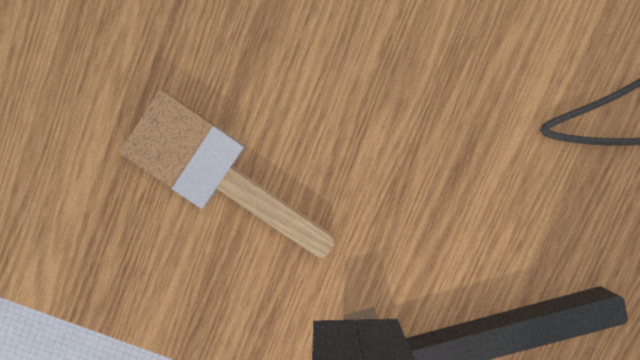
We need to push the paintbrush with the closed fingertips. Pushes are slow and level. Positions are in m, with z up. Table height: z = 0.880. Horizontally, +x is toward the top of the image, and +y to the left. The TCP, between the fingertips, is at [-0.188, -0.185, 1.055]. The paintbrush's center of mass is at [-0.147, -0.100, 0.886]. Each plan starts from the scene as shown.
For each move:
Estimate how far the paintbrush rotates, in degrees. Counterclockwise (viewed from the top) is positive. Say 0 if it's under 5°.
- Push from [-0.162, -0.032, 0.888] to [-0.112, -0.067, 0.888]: -30
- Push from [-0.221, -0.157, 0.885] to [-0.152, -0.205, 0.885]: 35
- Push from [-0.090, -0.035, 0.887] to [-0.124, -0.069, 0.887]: 0
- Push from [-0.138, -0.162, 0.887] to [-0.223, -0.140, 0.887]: -33
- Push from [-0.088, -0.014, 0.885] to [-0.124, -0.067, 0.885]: 0
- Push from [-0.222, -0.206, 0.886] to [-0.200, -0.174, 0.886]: 0
